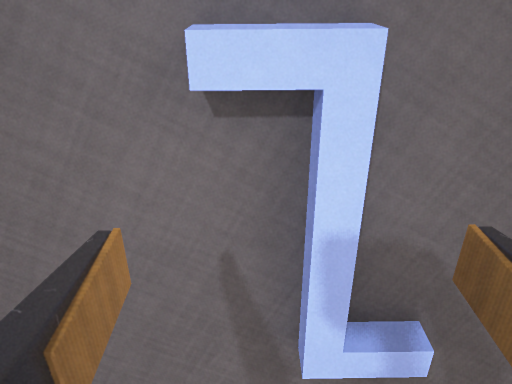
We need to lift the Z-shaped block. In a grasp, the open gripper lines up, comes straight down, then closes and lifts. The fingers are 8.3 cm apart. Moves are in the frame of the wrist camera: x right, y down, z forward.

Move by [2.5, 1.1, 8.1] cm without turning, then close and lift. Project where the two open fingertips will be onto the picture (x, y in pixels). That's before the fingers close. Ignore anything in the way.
[239, 252] and [421, 250]

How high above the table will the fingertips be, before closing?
0.3 cm

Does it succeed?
Yes

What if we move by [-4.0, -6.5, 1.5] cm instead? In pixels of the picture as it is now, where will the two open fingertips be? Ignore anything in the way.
[5, 22] and [293, 20]
